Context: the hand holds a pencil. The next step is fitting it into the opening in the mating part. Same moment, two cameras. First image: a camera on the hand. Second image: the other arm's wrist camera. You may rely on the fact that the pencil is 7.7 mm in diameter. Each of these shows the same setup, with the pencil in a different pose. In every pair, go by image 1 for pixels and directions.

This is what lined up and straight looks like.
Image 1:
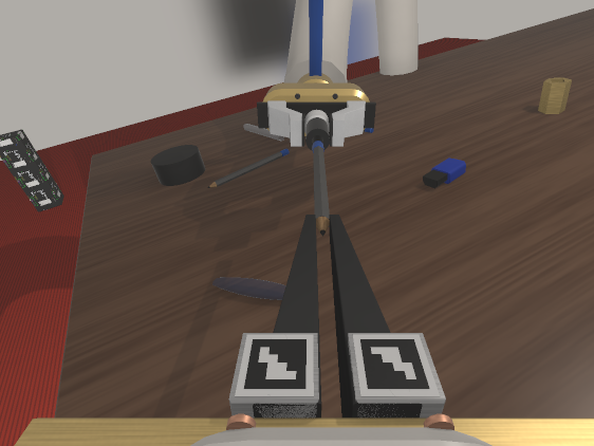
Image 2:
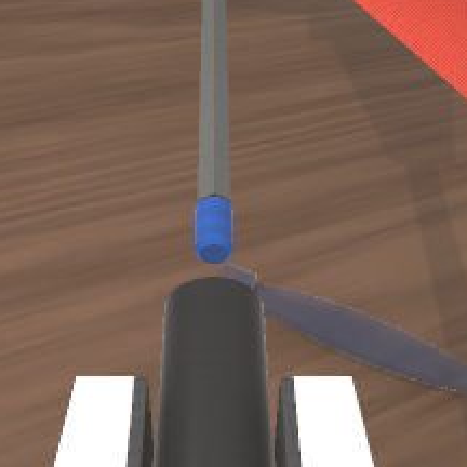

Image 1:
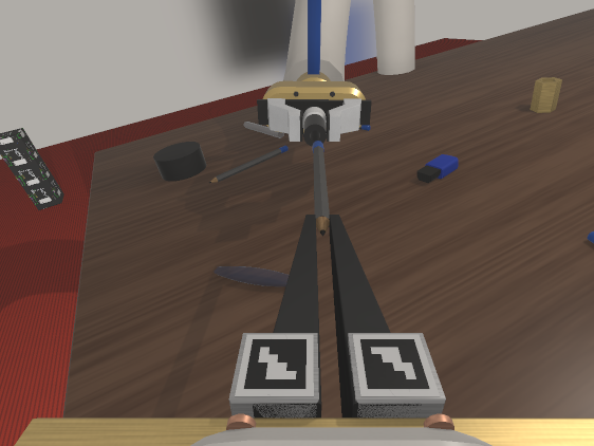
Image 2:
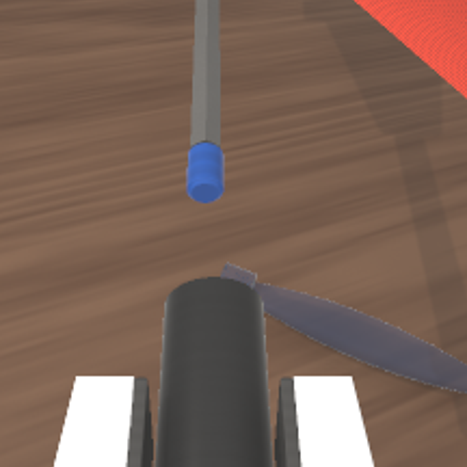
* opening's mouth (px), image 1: (315, 135)
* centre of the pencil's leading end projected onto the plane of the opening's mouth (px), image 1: (317, 134)
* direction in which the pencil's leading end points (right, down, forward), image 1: [0.00, -0.49, 0.87]
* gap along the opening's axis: 26 mm
